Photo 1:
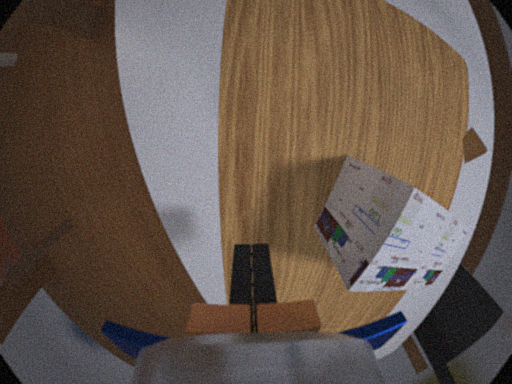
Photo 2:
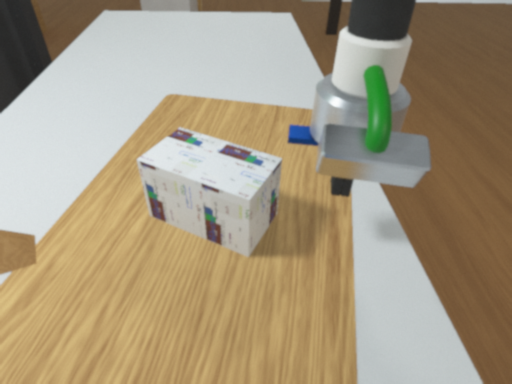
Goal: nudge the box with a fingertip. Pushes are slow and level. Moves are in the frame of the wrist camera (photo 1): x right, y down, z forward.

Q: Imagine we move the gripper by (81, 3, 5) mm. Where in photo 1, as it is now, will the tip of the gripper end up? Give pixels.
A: (375, 251)

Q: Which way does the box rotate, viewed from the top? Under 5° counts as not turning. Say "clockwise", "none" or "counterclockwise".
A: none
